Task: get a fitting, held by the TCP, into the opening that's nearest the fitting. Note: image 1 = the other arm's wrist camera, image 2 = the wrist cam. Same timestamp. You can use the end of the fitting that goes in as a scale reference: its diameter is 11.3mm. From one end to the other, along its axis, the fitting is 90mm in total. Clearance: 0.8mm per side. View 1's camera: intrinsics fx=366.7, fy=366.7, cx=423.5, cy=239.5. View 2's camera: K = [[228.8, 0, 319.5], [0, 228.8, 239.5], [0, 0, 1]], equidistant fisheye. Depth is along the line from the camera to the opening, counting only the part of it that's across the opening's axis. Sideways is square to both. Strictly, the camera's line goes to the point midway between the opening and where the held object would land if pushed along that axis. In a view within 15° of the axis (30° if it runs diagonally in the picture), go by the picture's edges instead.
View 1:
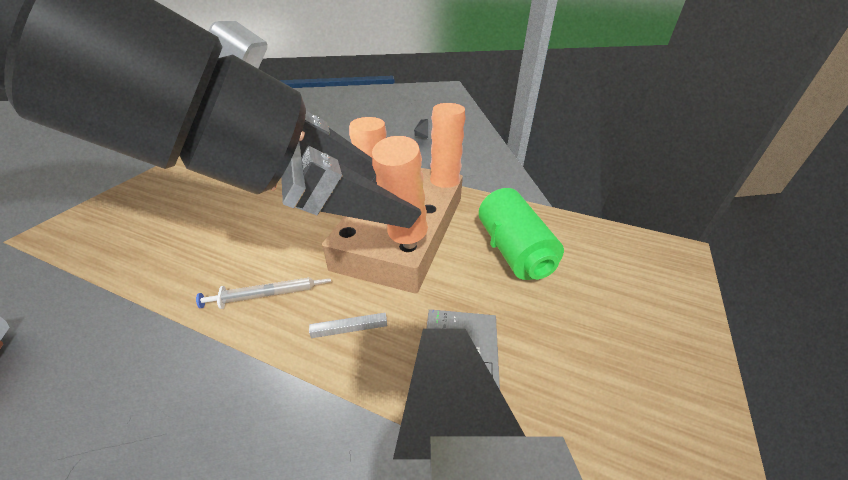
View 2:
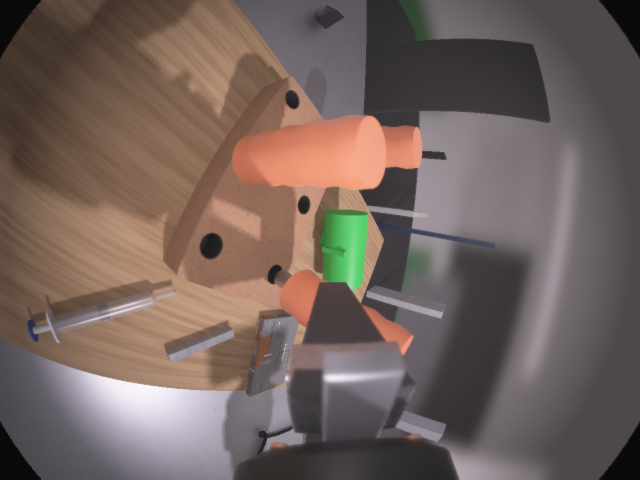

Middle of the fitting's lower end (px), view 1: (409, 243)
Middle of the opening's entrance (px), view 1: (408, 246)
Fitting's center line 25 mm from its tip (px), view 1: (406, 222)
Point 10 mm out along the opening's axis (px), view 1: (407, 236)
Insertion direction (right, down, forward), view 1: [-0.01, 0.76, 0.65]
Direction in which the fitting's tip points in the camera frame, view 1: [0.07, 0.62, 0.78]
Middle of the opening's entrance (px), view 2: (275, 274)
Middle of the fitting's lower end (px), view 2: (280, 277)
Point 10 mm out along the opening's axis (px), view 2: (285, 278)
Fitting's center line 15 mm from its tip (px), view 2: (294, 288)
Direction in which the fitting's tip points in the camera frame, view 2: [-0.70, -0.36, 0.61]
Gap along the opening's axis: 3.9 mm
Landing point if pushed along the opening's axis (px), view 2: (276, 275)
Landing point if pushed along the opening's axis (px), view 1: (410, 247)
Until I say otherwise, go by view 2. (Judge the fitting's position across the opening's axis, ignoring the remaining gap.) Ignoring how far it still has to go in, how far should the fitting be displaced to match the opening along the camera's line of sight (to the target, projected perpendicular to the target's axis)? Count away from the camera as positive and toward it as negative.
-1.8 mm
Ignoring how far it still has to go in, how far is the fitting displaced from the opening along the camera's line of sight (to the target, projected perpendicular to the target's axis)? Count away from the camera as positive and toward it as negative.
+1.8 mm
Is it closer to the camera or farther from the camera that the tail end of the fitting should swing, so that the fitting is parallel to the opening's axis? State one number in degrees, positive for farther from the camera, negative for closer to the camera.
1
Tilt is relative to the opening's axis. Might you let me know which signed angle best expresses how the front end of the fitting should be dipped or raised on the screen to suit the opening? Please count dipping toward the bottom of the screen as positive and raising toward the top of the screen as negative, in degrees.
+12°
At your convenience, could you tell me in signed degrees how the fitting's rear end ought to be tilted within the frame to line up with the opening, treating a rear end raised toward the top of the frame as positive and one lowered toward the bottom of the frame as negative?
+12°
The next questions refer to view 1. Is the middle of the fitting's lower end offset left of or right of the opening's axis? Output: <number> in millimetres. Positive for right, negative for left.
1.6
